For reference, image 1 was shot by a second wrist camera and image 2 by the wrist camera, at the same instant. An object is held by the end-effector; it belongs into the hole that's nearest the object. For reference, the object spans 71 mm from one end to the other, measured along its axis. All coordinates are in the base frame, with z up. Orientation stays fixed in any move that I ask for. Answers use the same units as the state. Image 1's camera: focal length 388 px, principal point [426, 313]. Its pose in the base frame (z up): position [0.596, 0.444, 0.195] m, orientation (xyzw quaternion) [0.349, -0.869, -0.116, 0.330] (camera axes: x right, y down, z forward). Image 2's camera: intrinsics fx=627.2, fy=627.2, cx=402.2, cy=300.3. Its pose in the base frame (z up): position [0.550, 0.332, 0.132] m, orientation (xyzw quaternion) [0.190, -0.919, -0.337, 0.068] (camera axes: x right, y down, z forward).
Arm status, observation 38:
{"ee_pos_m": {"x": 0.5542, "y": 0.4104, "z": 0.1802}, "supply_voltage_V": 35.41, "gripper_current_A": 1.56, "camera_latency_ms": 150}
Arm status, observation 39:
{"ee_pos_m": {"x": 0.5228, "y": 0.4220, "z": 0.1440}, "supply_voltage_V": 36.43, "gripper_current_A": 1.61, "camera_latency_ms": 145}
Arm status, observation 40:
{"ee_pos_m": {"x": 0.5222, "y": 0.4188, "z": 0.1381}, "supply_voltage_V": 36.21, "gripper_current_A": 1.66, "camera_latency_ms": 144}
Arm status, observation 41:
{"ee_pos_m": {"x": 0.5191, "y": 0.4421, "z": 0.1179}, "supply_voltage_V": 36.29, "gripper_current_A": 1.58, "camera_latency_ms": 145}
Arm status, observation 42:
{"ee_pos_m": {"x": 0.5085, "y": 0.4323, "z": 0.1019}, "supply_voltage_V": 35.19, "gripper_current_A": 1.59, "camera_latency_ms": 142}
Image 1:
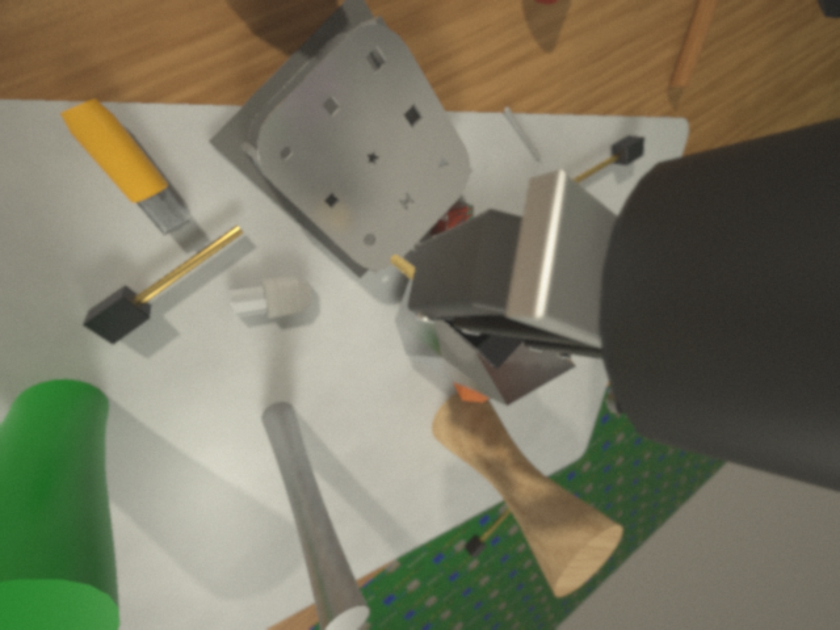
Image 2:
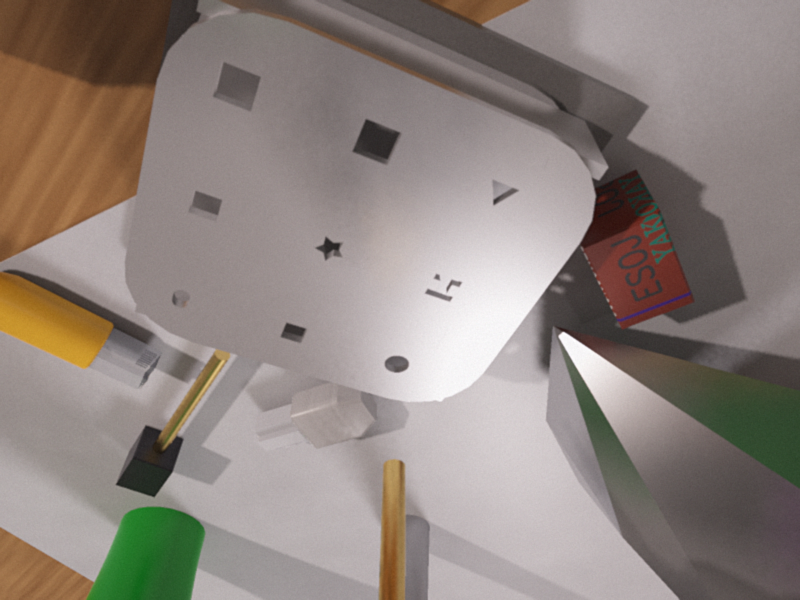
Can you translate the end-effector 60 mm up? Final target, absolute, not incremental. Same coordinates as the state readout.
{"x": 0.5085, "y": 0.4323, "z": 0.1619}

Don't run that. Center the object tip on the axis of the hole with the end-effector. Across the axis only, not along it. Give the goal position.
{"x": 0.5084, "y": 0.4319, "z": 0.1019}

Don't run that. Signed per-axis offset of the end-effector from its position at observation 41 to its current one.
{"x": -0.0106, "y": -0.0098, "z": -0.0160}
